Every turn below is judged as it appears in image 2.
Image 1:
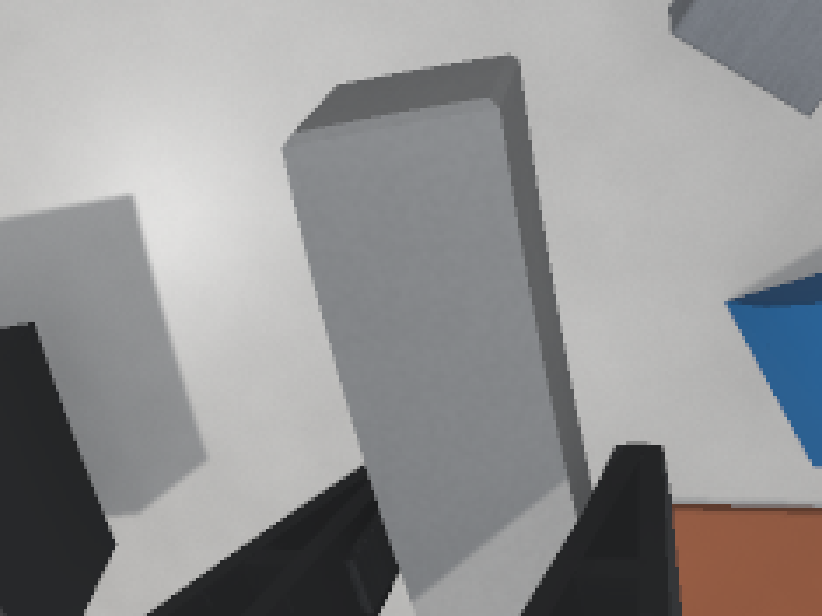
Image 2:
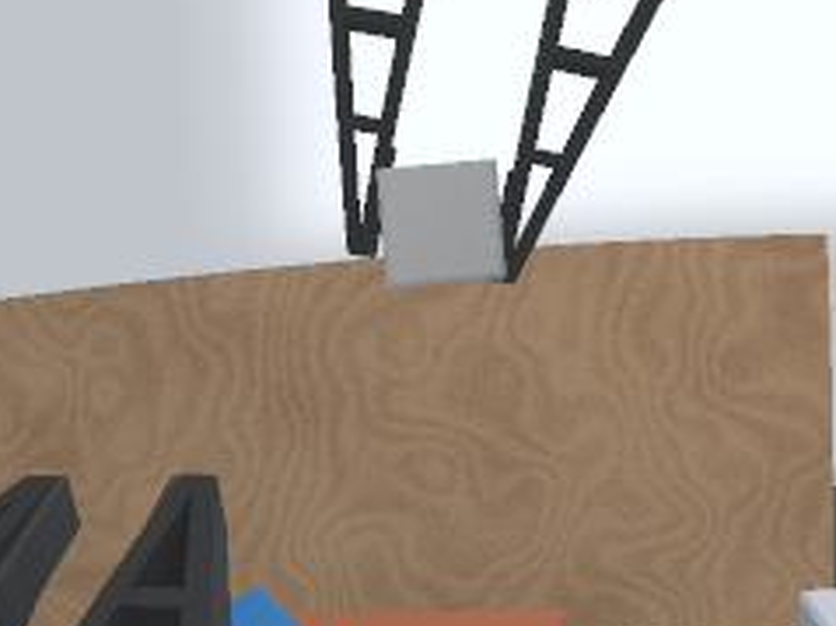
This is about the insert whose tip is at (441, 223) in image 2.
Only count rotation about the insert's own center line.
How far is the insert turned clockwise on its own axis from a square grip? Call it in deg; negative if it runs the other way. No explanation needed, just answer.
-16
